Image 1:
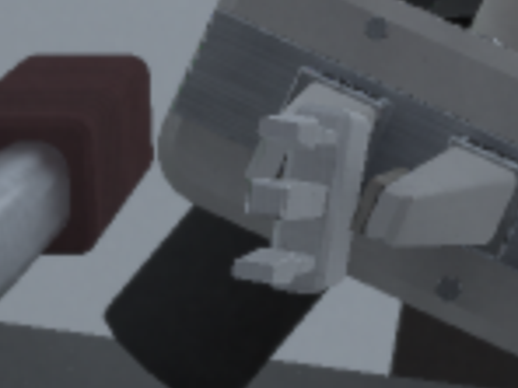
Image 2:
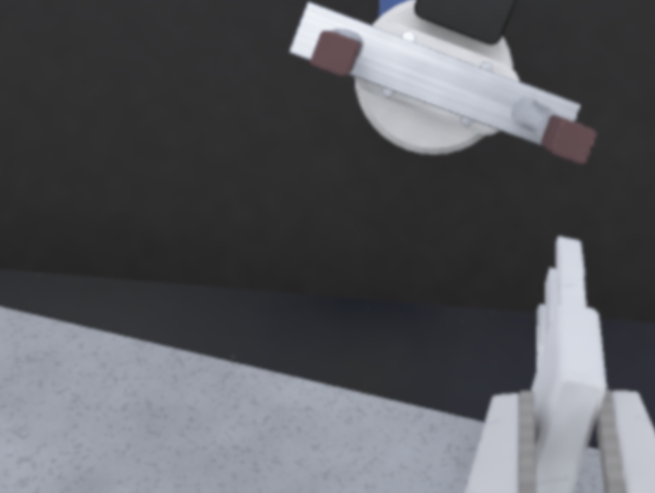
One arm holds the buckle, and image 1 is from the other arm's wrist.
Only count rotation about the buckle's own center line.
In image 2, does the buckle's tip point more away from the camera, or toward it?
Away
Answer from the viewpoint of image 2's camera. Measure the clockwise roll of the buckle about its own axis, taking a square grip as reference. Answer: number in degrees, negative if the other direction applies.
15
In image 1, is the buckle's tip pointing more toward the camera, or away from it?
Toward
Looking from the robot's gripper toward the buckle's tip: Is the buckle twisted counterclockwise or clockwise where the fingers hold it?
Clockwise
